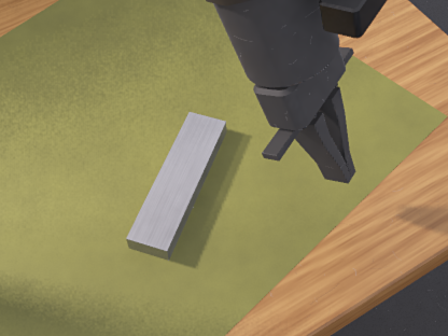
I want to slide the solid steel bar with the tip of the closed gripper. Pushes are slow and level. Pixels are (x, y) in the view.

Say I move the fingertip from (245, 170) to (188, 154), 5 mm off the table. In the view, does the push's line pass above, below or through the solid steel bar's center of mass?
Above it

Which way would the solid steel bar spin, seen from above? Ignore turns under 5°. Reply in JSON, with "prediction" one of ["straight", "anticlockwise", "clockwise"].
{"prediction": "anticlockwise"}
